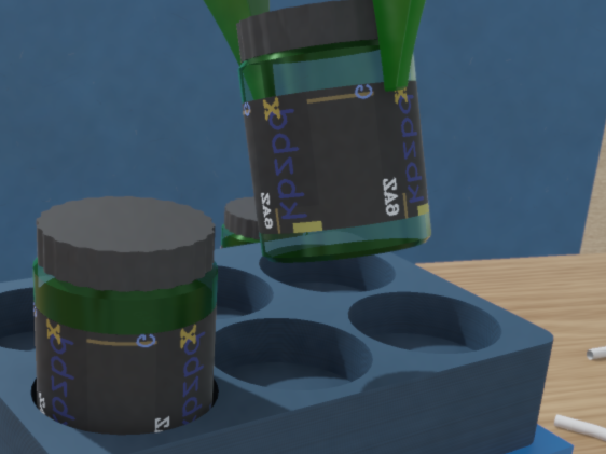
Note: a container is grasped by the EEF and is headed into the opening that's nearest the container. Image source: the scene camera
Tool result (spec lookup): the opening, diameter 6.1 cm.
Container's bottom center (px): (346, 249)
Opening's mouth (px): (289, 351)
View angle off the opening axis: 65 degrees
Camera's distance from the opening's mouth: 37.3 cm
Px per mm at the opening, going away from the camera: 1.2
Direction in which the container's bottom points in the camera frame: [0.13, 0.97, 0.18]
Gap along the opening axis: 44 mm
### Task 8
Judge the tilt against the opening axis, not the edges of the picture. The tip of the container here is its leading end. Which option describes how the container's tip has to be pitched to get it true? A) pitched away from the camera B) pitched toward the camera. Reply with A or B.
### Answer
A
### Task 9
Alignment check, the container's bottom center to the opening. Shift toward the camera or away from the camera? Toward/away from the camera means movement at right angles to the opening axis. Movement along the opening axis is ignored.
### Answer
Away
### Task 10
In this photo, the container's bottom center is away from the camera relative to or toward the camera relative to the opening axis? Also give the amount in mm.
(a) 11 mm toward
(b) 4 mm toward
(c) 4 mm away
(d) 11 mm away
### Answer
a
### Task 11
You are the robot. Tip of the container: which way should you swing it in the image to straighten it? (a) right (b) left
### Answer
b
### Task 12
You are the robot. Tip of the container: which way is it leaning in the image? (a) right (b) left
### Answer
a
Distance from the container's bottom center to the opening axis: 20 mm
